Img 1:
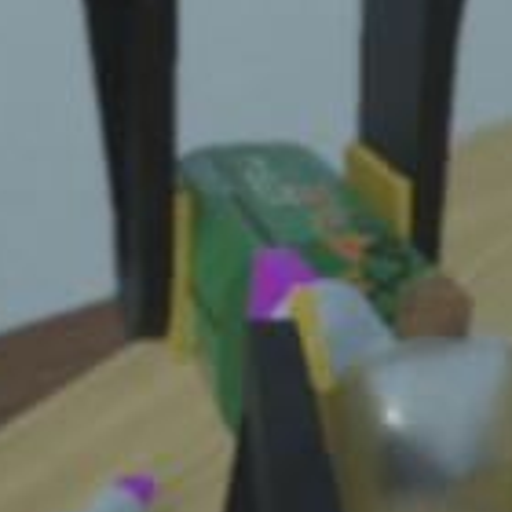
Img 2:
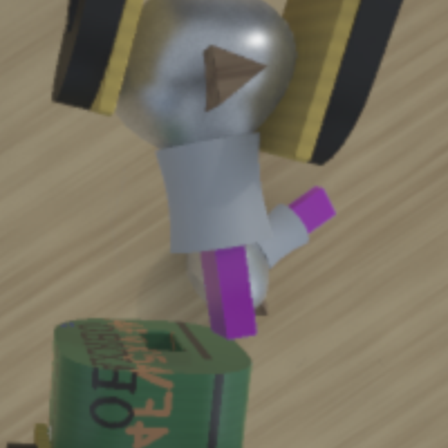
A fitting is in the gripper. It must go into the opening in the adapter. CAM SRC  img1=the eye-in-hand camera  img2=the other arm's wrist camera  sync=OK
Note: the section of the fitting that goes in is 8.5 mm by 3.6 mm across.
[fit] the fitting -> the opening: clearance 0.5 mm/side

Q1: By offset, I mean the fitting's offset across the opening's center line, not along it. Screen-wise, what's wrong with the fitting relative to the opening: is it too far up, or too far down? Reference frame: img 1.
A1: It's too far up on the screen.
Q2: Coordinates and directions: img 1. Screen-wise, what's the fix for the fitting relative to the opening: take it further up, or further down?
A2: Take it further down on the screen.
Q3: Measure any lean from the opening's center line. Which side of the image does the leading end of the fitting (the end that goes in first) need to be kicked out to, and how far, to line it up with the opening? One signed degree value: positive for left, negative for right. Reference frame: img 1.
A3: -12°
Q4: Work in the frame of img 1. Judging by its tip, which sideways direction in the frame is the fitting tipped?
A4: Left
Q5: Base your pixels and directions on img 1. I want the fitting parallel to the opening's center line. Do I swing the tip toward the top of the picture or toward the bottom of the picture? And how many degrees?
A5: 8° down
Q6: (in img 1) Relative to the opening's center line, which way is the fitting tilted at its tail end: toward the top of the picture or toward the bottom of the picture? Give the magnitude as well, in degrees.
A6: 8° down
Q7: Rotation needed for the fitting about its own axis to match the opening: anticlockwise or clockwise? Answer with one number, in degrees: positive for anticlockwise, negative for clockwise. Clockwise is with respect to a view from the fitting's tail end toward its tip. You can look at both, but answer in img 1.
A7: 0
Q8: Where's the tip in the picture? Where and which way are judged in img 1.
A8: [266, 283]
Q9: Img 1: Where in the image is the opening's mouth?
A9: [310, 364]
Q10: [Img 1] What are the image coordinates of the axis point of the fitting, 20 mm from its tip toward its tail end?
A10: [360, 384]
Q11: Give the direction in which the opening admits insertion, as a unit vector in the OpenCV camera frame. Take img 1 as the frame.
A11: [-0.18, -0.27, 0.95]
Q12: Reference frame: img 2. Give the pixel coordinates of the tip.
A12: [233, 333]
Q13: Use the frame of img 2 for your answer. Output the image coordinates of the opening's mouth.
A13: [160, 340]
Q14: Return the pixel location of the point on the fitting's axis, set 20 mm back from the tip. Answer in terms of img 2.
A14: [210, 171]
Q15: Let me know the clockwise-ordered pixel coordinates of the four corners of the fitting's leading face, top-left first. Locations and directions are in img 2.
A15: [212, 331], [238, 327], [256, 335], [228, 340]
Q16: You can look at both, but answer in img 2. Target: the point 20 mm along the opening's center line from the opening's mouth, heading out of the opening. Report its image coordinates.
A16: [173, 193]
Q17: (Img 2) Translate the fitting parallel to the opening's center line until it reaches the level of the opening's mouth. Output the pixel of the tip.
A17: [229, 368]
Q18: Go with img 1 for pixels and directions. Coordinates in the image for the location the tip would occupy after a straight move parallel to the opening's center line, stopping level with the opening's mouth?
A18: [255, 268]
